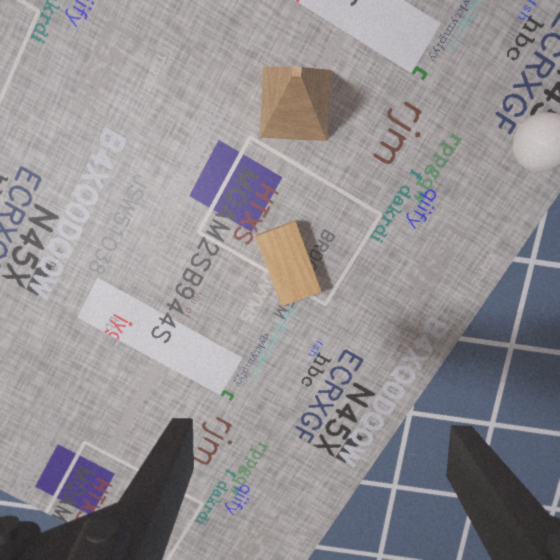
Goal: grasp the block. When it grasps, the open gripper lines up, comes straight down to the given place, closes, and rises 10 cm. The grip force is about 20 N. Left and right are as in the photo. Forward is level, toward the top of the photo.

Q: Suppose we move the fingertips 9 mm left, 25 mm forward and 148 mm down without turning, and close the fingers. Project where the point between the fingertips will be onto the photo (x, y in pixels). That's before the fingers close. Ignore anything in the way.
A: (288, 255)

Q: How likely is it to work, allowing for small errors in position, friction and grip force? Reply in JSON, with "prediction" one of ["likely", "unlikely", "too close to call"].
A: {"prediction": "too close to call"}
